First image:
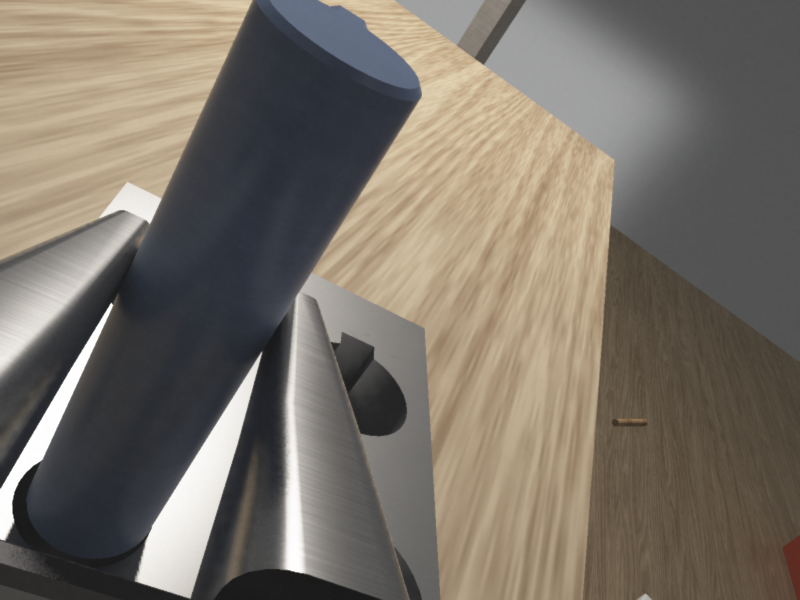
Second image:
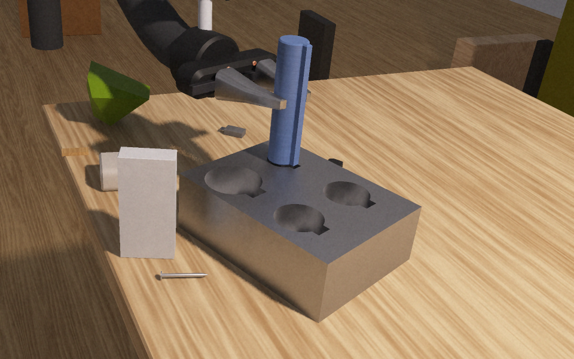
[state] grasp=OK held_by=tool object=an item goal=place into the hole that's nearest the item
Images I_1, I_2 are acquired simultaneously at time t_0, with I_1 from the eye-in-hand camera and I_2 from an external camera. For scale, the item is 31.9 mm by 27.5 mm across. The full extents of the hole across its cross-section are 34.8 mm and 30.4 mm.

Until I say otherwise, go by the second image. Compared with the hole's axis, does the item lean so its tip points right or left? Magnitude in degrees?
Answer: 0°
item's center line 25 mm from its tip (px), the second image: (284, 135)
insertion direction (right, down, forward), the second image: [-0.10, 0.87, 0.49]
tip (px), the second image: (281, 158)
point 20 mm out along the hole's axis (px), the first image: (115, 451)
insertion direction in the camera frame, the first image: [-0.52, 0.72, 0.47]
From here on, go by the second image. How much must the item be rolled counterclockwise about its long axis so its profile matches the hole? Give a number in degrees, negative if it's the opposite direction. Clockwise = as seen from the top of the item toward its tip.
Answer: 0
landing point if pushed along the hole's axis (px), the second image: (281, 159)
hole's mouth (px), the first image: (87, 505)
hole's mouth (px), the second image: (282, 159)
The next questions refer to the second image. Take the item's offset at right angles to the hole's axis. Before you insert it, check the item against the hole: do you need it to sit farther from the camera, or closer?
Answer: Farther
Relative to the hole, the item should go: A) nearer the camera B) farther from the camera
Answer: B
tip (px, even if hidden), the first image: (92, 505)
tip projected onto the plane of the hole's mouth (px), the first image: (91, 508)
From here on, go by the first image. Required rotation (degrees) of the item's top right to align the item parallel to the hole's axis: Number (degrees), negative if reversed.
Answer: 0
